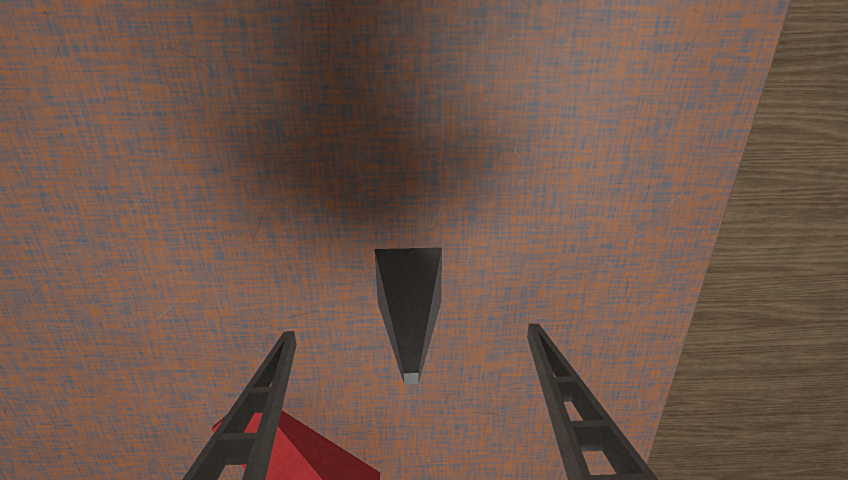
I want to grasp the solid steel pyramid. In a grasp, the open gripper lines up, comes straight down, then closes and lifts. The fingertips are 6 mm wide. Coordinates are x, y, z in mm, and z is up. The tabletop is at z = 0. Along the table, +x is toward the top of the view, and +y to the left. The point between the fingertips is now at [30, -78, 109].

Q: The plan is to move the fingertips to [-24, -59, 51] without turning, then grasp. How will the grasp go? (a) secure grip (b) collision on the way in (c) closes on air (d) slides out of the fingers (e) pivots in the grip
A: a
